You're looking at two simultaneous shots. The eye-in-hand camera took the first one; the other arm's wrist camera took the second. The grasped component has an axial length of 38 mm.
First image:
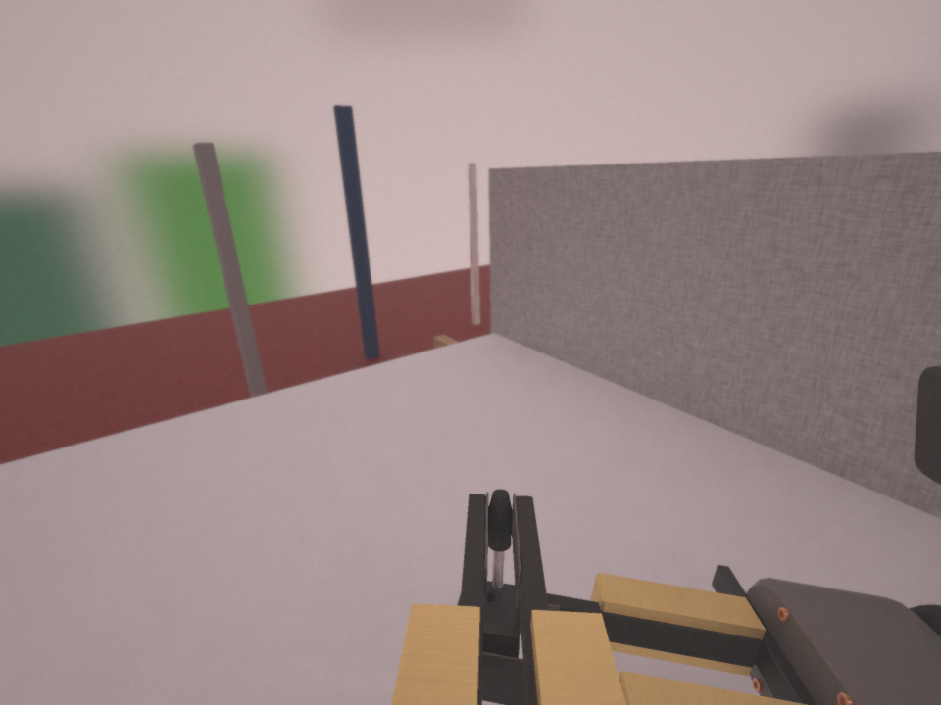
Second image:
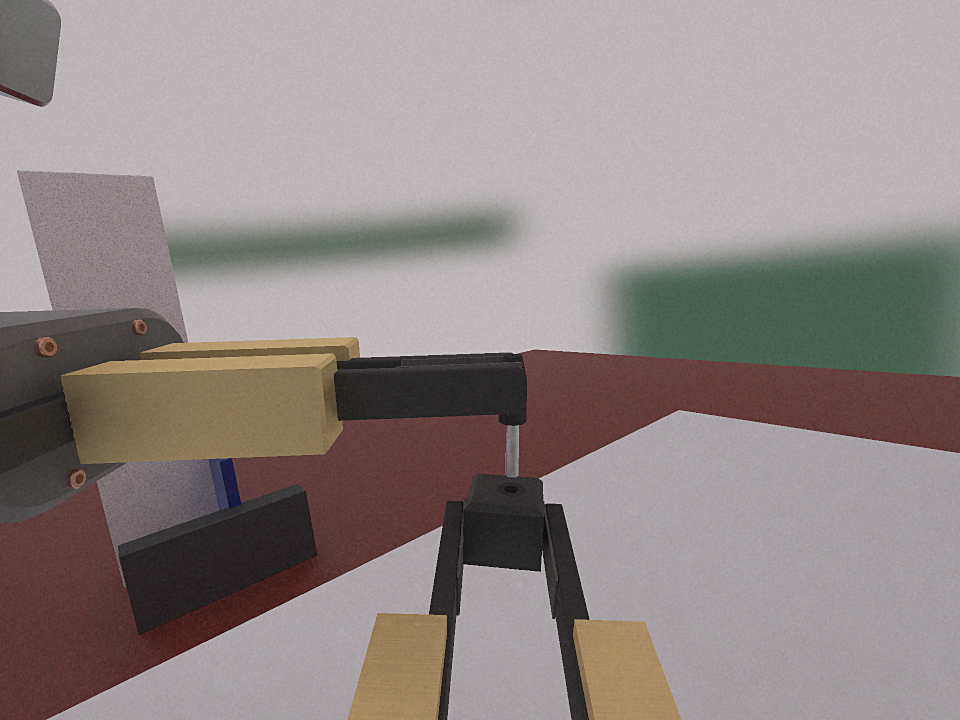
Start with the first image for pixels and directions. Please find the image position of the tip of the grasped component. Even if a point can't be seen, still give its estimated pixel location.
(497, 585)
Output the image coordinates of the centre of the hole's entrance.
(489, 597)
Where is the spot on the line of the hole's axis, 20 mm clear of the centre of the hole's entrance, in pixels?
(491, 550)
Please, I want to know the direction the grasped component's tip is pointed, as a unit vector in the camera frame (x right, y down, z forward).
[-0.01, 0.96, 0.28]
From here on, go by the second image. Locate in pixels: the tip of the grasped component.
(512, 476)
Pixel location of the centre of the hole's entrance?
(511, 489)
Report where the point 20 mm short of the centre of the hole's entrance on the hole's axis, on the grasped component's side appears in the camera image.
(514, 429)
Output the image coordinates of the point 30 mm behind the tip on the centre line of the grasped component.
(512, 382)
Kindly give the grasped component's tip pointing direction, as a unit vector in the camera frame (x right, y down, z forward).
[0.01, 0.98, 0.20]
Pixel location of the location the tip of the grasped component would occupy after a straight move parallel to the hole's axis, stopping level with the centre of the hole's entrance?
(511, 493)
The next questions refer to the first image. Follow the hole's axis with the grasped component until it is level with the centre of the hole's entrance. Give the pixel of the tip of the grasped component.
(497, 598)
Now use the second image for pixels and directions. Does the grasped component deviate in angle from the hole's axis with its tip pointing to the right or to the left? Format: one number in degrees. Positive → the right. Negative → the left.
2.1
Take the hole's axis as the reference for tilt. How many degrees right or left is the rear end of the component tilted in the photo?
2.1° left.
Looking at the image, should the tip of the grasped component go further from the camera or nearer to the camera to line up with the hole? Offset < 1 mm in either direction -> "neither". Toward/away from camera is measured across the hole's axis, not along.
further
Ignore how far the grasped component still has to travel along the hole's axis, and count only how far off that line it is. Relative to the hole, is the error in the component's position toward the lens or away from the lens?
Toward the lens
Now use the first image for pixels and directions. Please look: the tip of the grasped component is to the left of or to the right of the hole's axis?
right
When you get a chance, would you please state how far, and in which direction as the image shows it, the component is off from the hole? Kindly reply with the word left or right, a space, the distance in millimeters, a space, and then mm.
right 3 mm
